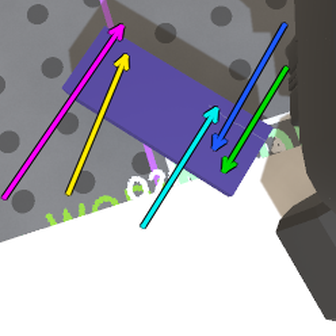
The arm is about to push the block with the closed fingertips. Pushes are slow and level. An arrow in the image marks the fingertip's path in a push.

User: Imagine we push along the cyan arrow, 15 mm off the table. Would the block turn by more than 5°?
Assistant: Yes.

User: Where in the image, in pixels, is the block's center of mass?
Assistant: (167, 113)

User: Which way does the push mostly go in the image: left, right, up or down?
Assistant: up

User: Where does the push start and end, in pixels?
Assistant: From (143, 226) to (216, 109)
